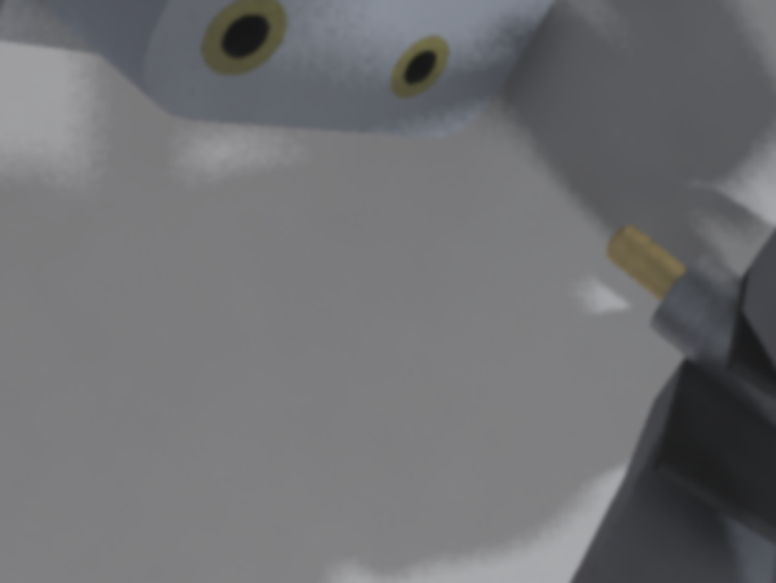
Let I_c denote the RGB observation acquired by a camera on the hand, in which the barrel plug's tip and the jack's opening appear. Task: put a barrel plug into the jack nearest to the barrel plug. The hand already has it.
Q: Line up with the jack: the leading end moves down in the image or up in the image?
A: Up
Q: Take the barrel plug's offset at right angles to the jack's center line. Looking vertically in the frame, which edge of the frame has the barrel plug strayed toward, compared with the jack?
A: The bottom edge
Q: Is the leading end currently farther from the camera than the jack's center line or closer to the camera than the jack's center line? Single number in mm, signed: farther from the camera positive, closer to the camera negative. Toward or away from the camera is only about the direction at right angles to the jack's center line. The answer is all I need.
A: 0
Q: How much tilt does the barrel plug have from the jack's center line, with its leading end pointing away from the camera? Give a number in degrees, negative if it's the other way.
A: -3
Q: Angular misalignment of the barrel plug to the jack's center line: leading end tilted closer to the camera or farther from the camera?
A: Closer
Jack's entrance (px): [420, 67]
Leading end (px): [616, 238]
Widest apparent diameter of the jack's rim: 42 px
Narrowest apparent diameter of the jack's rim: 24 px
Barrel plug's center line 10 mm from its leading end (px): [675, 285]
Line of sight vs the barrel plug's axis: 74°
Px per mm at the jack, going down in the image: 7.4
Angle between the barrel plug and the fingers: 73°
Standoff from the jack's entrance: 36 mm
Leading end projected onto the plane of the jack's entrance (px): [416, 74]
